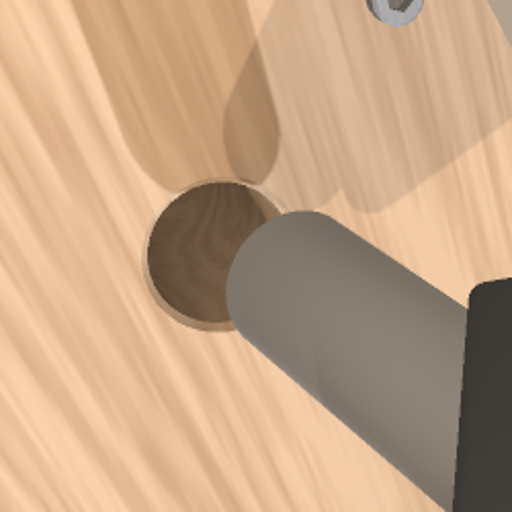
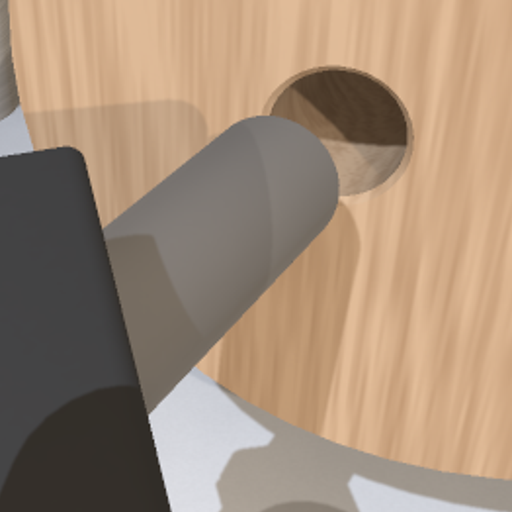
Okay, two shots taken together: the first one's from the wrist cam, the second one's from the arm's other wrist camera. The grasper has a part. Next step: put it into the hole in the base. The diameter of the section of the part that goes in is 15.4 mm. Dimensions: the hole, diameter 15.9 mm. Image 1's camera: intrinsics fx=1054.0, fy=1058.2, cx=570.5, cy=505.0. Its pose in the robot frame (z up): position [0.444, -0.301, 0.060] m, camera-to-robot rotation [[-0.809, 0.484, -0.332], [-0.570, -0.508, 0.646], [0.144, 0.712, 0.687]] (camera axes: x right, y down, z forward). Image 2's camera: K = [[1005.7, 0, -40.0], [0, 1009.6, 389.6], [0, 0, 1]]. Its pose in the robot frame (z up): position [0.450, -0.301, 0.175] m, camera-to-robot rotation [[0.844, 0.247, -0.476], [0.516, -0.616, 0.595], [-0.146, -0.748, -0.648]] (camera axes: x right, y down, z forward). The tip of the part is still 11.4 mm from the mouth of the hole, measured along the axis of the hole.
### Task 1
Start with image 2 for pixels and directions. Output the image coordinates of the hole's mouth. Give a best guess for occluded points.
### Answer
(333, 138)

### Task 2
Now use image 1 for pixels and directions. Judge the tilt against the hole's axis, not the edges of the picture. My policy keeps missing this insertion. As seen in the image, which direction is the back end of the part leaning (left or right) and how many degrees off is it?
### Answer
Right, 7 degrees

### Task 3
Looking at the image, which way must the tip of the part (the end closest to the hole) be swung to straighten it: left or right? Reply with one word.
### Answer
right

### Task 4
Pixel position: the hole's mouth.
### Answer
(224, 257)

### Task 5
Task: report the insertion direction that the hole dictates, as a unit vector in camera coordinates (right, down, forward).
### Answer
[-0.57, -0.51, 0.65]

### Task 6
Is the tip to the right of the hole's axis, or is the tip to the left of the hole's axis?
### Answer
Right

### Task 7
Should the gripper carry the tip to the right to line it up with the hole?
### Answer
No

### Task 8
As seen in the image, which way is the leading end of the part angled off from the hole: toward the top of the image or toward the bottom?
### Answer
top

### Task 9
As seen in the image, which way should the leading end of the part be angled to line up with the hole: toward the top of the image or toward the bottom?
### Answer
bottom

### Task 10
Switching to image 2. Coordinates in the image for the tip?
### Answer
(270, 183)

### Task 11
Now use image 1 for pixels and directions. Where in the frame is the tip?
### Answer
(295, 283)

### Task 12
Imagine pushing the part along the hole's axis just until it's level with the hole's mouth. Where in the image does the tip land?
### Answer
(253, 244)

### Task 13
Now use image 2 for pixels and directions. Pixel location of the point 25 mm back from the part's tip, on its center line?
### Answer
(158, 286)

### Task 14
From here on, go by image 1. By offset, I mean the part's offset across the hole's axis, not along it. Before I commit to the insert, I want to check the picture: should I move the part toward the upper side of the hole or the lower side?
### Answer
Move it toward the lower side in the picture.

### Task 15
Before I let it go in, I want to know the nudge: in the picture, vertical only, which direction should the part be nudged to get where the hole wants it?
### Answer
Down

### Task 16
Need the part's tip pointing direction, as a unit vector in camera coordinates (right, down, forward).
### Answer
[-0.66, -0.51, 0.54]

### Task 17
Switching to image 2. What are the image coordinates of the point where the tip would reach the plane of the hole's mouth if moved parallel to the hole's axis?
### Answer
(302, 135)

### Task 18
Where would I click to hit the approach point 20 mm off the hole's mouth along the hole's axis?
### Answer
(276, 228)

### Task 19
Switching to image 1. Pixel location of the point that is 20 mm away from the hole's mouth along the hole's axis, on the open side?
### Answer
(298, 331)

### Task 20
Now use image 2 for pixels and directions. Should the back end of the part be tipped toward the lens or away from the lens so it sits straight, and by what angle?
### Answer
Away from the lens, 2°
